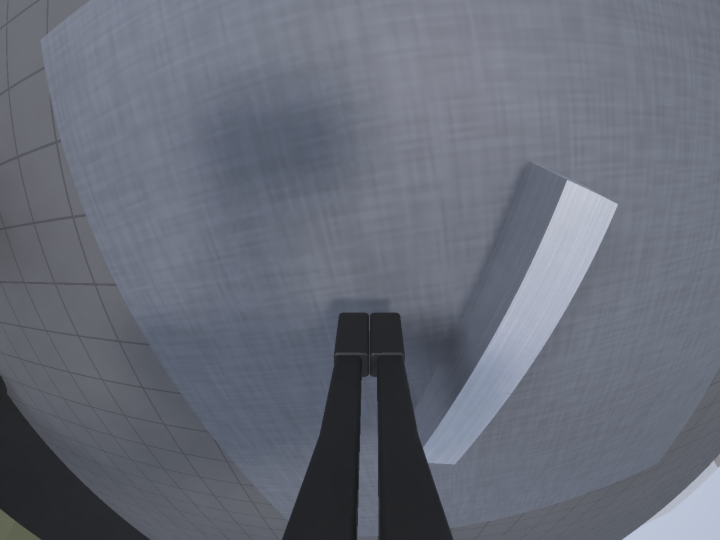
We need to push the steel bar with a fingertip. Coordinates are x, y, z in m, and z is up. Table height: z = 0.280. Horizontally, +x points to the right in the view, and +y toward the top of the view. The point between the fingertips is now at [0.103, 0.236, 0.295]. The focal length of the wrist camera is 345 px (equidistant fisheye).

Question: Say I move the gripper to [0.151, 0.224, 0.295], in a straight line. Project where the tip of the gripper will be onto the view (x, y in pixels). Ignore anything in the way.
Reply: [489, 347]

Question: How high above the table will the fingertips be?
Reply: 0.015 m

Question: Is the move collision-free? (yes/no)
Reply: no
